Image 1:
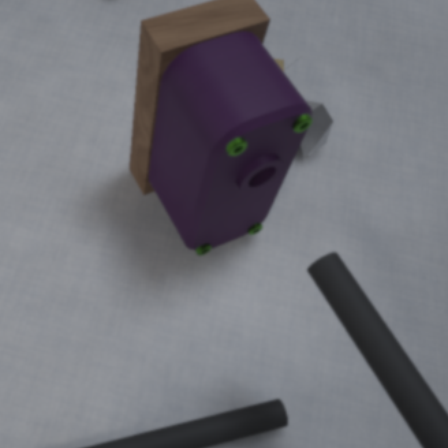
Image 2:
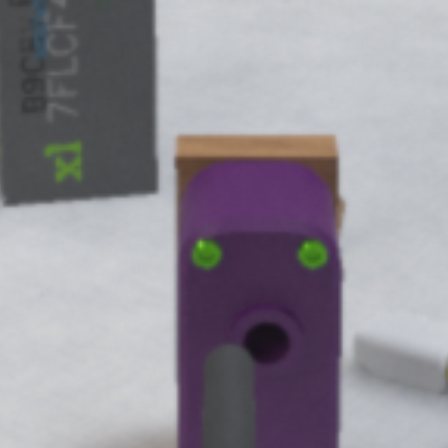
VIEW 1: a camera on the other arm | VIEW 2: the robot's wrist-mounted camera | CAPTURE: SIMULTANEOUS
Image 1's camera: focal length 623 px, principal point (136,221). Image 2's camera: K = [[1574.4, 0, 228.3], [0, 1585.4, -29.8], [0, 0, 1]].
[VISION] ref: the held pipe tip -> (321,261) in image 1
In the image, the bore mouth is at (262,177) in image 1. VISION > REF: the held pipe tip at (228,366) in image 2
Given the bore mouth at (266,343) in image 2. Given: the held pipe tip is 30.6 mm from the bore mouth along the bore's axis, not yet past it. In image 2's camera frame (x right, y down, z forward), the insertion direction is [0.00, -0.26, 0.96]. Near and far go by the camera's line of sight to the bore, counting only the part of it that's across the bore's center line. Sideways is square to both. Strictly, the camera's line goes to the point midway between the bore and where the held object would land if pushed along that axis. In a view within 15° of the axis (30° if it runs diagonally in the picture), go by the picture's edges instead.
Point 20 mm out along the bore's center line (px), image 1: (304,239)
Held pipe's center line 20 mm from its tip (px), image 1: (376,343)
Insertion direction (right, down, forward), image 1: [-0.42, -0.79, 0.44]
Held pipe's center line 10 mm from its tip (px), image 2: (228,401)
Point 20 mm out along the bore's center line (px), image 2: (269,404)
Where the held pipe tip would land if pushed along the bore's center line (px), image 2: (228,276)
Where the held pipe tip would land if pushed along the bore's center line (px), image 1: (250,155)

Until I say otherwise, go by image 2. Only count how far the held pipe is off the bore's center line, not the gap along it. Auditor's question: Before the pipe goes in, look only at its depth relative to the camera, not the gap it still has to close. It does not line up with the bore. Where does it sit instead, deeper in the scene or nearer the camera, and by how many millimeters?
Nearer the camera, 12.8 mm

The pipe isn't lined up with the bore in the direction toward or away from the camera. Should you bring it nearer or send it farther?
Farther

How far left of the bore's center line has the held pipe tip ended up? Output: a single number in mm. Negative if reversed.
+6.3
